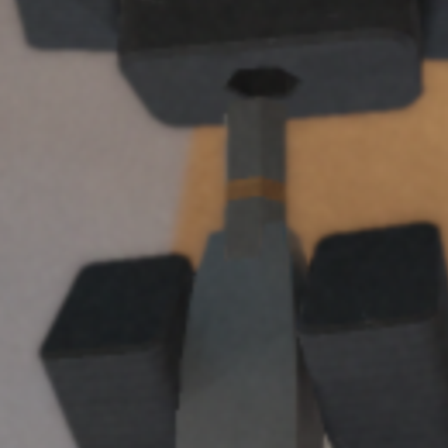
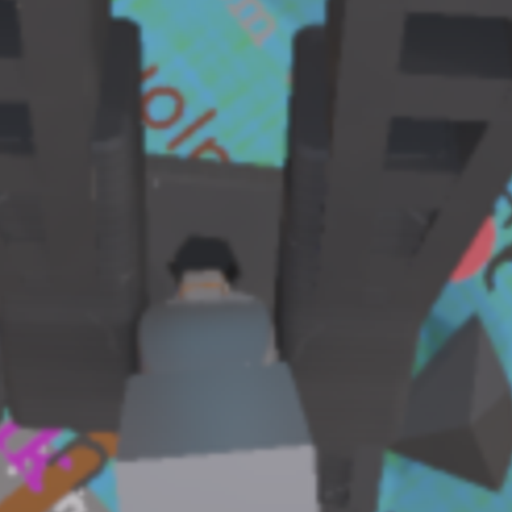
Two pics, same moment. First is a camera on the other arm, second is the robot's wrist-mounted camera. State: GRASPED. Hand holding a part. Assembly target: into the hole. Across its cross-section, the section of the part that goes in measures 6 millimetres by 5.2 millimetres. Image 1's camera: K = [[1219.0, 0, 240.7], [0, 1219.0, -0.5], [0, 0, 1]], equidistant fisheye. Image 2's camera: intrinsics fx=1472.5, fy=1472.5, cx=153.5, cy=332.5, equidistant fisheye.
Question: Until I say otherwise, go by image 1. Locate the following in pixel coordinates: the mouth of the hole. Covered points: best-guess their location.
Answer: x=263, y=84

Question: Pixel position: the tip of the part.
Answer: x=256, y=110

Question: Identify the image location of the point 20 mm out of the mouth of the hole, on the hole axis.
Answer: x=261, y=299

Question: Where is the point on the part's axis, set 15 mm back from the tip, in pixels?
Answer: x=254, y=275

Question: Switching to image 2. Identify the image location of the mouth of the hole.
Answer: x=204, y=270

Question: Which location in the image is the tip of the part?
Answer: x=203, y=298

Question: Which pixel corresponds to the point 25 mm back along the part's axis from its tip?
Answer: x=207, y=354

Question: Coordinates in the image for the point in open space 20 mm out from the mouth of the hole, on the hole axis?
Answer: x=207, y=308

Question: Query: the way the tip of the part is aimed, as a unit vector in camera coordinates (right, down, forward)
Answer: [0.02, -0.20, 0.98]

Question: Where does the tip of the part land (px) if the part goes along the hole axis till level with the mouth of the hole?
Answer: x=203, y=292

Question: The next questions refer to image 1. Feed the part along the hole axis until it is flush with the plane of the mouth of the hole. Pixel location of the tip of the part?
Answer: x=256, y=74

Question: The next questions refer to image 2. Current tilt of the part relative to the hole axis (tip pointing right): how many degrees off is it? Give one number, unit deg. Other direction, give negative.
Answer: 0

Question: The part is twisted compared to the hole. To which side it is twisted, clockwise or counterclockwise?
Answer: Counterclockwise

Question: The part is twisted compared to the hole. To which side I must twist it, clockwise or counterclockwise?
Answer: Clockwise

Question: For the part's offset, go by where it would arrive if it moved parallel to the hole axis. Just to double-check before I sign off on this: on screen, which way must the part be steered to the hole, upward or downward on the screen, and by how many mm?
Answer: Upward, 2.1 mm
